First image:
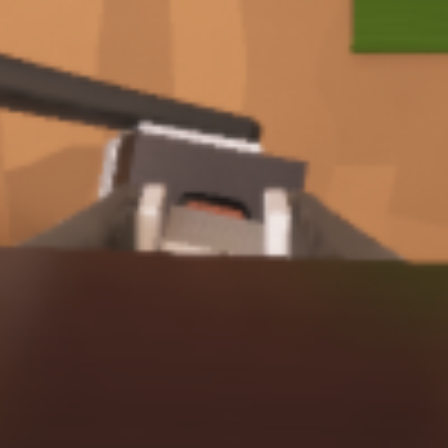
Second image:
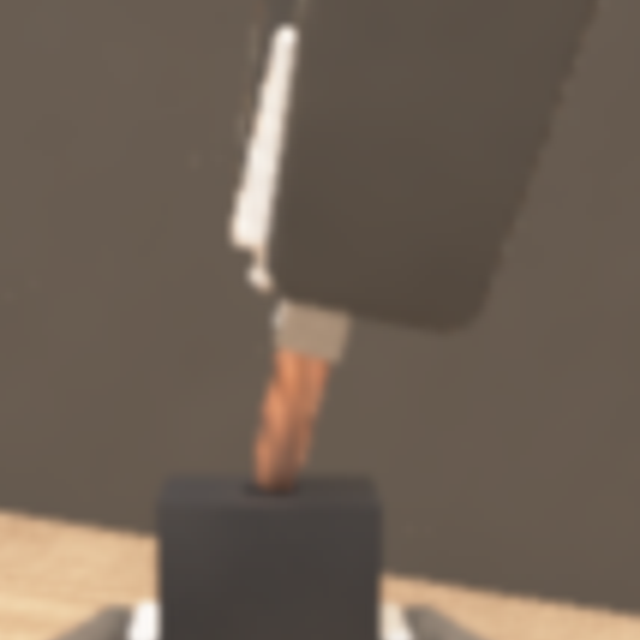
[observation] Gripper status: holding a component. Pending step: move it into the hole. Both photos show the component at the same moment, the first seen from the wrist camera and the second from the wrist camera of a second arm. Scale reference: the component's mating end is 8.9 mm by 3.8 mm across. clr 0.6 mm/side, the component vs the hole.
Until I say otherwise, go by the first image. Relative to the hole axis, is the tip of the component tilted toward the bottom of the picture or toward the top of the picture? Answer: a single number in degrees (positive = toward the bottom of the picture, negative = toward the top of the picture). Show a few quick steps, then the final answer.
Tip at (213, 217)
20 mm back along its center line: (212, 247)
If it were straight, that would be at (254, 214)
The difference has a component of 32.8 px toward the bottom of the picture
At about 8.58 px/mm, that's 32.8 / 8.58 = 3.8 mm
Its tail end leans asin(3.8 / 20) = 11° that way, so its tip points toward the top of the picture
Final answer: -11
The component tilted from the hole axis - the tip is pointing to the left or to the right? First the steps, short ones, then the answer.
Tip at (213, 217)
20 mm back along its center line: (212, 247)
If it were straight, that would be at (254, 214)
The difference has a component of 39.2 px to the left
At about 8.31 px/mm, that's 39.2 / 8.31 = 4.7 mm
Its tail end leans asin(4.7 / 20) = 14° that way, so its tip points to the right
Final answer: right
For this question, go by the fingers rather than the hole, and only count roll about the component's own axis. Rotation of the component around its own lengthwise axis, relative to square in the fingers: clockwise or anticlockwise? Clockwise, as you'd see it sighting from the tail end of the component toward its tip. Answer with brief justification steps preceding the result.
Across its tip, its midline runs from (190, 212) to (237, 222)
Square in the fingers, that would run from (189, 216) to (238, 218)
So it's rolled about 10° clockwise
Final answer: clockwise
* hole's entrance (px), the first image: (212, 214)
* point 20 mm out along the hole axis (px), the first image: (252, 211)
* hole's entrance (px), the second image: (269, 488)
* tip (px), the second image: (274, 477)
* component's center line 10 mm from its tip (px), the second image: (302, 363)
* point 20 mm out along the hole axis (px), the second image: (269, 243)
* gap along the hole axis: 0.9 mm
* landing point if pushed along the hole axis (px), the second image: (274, 488)
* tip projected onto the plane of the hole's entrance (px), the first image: (212, 217)
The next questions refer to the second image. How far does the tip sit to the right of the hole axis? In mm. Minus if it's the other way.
0.4
